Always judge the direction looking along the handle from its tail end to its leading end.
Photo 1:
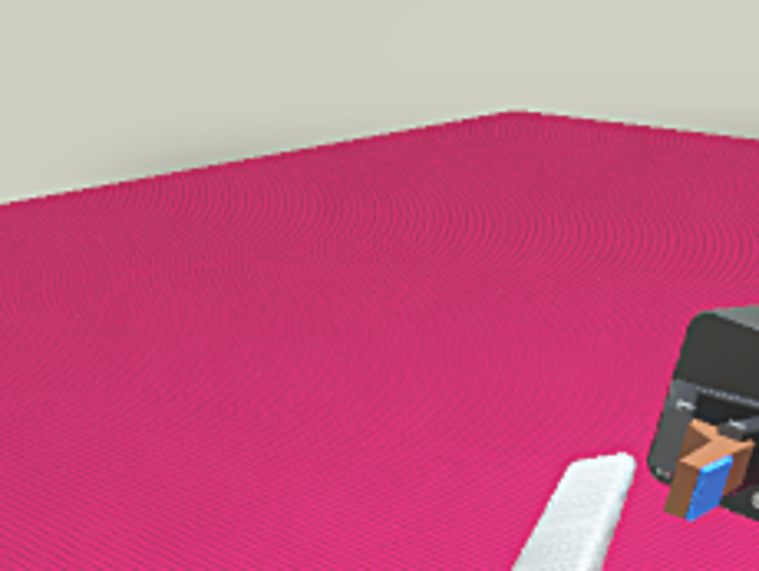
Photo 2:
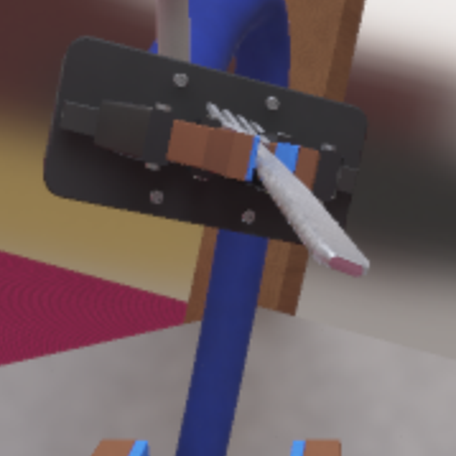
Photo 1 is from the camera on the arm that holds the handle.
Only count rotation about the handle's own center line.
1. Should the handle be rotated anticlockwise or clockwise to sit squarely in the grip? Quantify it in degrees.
Clockwise, 10°

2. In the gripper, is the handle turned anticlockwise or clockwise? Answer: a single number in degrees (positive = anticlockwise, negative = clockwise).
10
